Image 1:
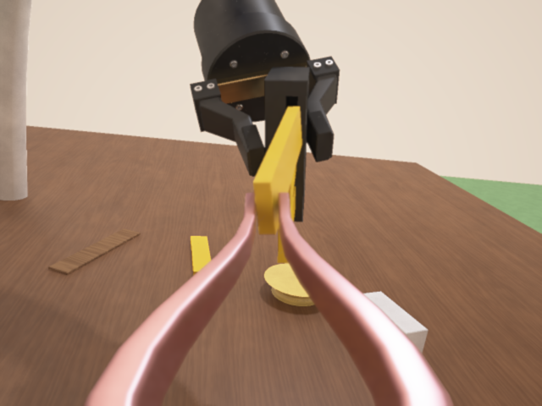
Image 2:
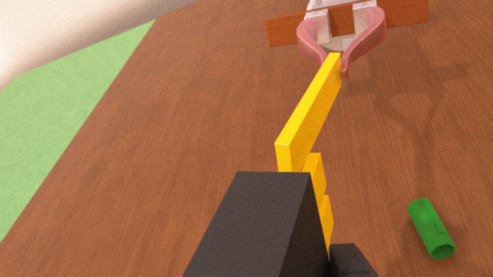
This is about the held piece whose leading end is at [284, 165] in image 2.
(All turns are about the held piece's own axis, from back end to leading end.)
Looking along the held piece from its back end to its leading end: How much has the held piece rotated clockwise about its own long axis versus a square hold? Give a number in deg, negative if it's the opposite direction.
-5
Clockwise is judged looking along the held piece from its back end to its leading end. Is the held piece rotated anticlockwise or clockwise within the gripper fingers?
anticlockwise
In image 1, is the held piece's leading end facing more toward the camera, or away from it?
away
